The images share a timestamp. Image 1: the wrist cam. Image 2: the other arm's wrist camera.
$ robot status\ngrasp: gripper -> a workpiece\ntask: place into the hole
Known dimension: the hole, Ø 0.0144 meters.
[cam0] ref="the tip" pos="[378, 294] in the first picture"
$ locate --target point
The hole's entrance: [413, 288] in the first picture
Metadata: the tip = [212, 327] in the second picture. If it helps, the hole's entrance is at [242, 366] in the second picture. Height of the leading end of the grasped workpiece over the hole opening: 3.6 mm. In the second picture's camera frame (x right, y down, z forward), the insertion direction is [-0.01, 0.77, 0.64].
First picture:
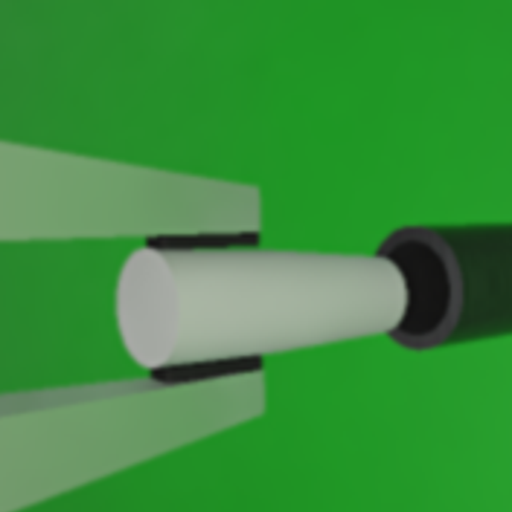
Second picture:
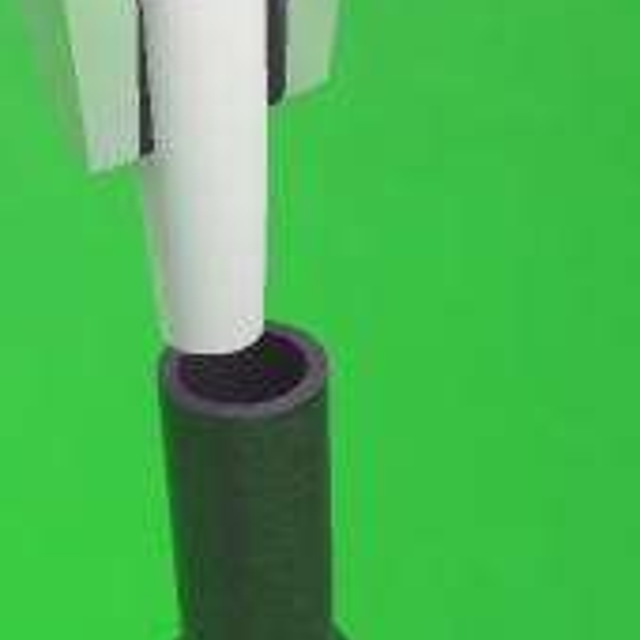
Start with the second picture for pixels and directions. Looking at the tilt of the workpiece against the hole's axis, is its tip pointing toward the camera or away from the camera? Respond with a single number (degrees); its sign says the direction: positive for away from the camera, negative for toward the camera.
-2
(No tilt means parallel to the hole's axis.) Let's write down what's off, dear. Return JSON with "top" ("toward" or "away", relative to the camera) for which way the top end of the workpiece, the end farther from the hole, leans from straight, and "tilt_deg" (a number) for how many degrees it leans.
{"top": "away", "tilt_deg": 2}
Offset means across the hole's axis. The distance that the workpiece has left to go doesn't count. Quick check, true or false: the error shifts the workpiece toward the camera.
False
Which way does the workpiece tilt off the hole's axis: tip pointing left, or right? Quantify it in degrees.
0 degrees
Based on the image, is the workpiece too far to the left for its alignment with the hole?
Yes
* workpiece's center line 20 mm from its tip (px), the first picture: [276, 301]
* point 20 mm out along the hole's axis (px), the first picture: [317, 297]
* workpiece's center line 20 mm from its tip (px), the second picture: [201, 160]
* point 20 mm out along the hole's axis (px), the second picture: [233, 206]
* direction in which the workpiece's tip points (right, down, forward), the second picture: [-0.01, 0.79, 0.61]
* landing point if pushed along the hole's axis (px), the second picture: [214, 354]
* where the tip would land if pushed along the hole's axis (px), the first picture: [395, 293]
